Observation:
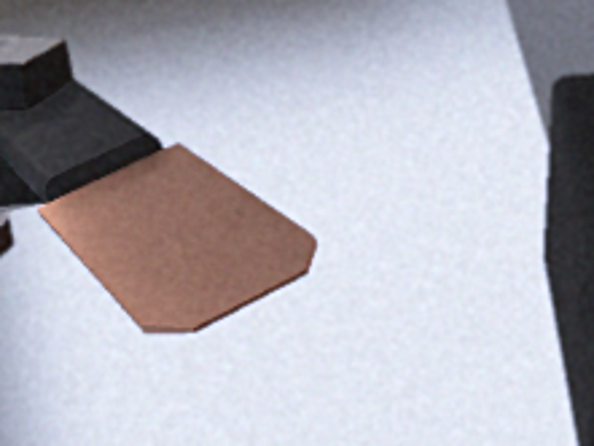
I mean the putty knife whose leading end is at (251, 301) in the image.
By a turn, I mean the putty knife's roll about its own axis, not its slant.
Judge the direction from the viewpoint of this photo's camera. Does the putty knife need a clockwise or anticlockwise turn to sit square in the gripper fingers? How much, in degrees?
Clockwise, 11°
